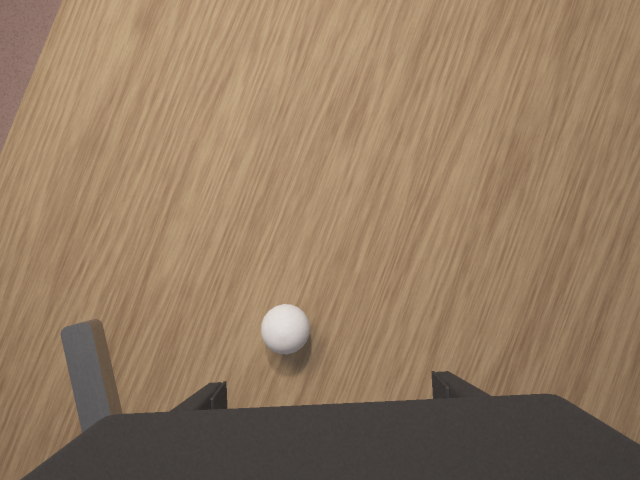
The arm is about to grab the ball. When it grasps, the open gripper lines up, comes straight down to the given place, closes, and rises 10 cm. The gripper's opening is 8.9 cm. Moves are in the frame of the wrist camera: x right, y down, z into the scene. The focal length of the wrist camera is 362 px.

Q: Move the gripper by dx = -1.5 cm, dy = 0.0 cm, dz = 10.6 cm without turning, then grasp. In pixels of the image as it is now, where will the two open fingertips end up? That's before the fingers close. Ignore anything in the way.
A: [243, 332] and [365, 326]

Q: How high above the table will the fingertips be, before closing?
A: 2.1 cm

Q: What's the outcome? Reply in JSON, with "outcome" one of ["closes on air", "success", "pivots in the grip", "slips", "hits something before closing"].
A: {"outcome": "success"}

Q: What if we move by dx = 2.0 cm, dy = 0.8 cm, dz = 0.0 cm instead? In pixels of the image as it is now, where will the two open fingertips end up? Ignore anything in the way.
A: [272, 412] and [477, 402]

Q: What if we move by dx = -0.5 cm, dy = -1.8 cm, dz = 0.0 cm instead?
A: [216, 353] and [421, 343]

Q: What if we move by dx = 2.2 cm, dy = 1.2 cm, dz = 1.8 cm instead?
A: [281, 402] and [465, 393]

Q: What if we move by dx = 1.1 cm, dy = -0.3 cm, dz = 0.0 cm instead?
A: [252, 387] and [457, 377]

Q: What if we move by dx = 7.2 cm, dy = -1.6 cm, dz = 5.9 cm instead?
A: [372, 326] and [521, 318]

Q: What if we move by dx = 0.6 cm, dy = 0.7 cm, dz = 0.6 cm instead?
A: [243, 404] and [439, 394]
